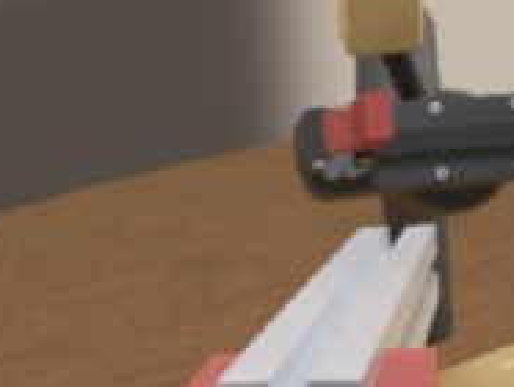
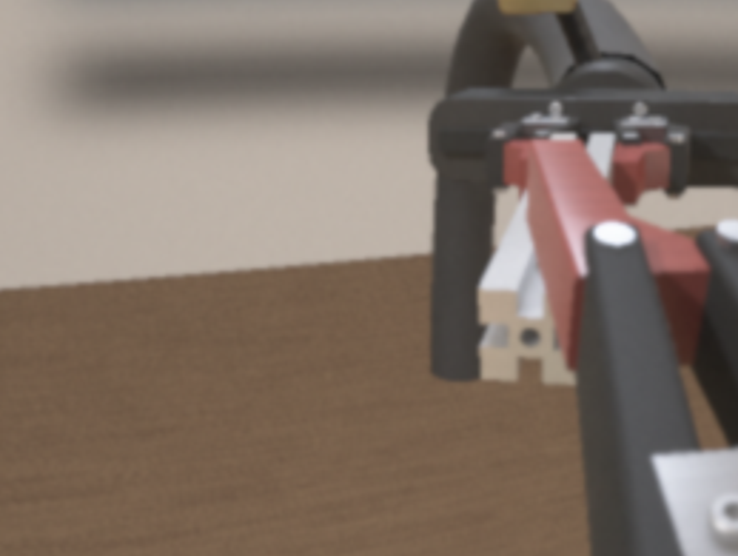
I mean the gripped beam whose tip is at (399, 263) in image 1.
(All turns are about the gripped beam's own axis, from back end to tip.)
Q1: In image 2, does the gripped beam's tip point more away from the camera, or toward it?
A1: Toward
